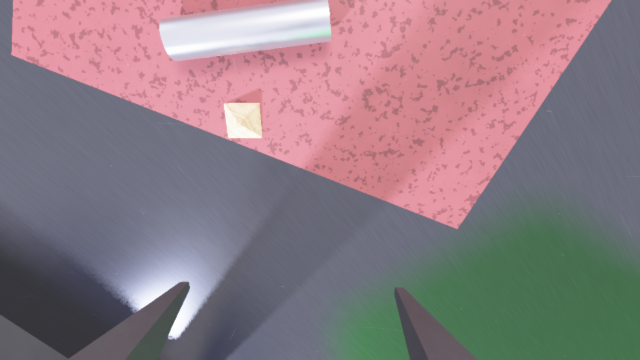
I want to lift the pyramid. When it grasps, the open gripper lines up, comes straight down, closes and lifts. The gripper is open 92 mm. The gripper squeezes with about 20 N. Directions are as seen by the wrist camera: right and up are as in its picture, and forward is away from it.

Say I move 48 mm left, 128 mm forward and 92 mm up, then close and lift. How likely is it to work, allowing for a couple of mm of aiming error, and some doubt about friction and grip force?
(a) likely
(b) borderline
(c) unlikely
c

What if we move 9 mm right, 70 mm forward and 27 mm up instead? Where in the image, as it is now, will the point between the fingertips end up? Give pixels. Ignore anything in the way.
(315, 211)

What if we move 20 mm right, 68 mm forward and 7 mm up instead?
(330, 240)

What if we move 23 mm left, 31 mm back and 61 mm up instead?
(217, 141)

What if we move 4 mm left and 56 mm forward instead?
(293, 255)
